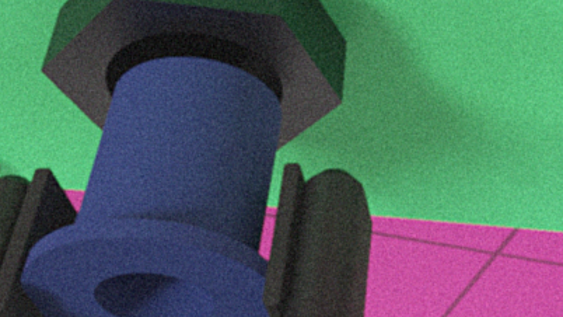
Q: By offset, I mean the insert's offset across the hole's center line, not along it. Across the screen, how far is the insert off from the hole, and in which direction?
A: 0.9 mm to the right

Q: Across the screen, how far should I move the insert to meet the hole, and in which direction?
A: 0.9 mm to the left

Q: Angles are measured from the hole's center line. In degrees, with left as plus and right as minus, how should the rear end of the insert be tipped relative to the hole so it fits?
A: -2°
